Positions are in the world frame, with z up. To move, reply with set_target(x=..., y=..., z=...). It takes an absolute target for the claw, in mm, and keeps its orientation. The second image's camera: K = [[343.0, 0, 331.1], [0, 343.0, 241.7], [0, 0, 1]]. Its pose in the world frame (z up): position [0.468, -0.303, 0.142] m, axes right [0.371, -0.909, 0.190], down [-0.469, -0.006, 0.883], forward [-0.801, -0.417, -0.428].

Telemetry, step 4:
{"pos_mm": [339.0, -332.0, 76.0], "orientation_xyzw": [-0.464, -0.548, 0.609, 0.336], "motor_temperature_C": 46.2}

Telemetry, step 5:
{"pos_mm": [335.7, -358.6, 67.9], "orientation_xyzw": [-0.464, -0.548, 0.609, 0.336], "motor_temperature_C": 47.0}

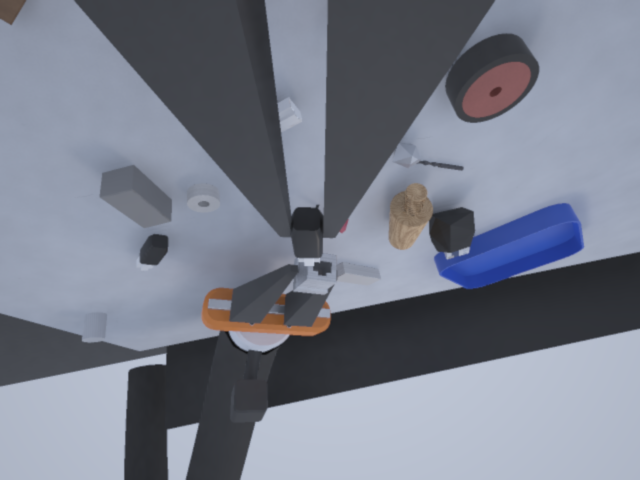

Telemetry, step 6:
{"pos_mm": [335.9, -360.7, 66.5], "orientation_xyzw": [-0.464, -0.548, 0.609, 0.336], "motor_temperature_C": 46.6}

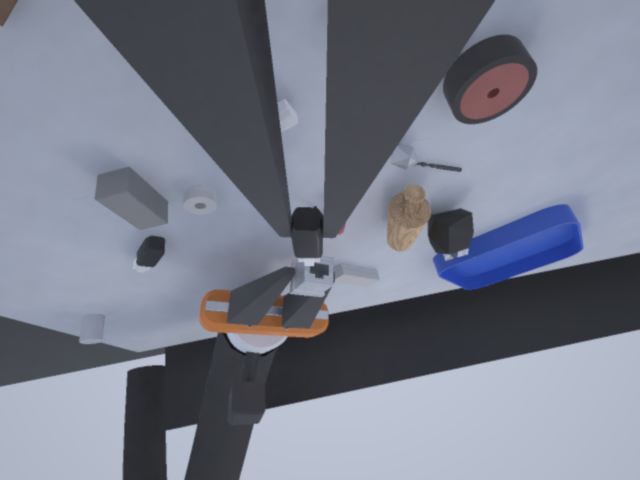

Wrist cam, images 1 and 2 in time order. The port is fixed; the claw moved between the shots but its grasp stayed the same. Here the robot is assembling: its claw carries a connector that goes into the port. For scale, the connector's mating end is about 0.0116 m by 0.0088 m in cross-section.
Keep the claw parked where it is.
set_target(x=335.9, y=-360.7, z=66.5)
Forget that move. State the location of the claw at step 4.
[339.0, -332.0, 76.0]
